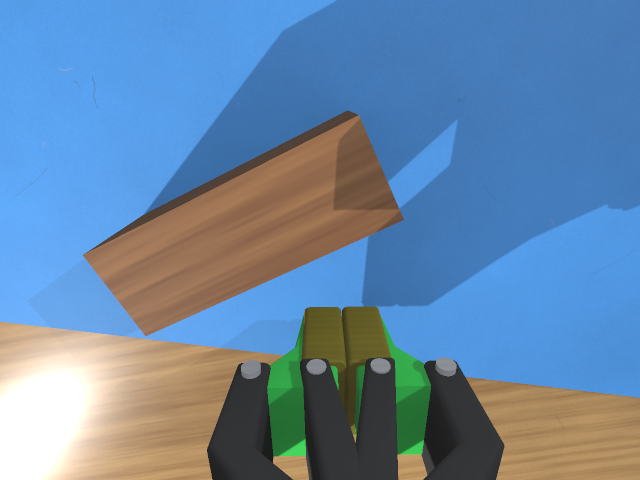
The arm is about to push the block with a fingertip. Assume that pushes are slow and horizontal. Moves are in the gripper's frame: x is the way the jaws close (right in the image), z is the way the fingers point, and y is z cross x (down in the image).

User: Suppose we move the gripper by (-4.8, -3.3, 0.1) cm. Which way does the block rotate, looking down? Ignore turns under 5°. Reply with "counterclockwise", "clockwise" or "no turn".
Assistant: clockwise

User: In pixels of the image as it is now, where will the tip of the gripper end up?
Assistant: (171, 244)

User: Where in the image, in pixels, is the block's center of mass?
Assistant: (252, 216)

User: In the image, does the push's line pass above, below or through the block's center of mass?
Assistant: Below it

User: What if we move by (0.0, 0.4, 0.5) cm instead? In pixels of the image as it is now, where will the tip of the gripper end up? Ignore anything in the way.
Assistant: (340, 341)
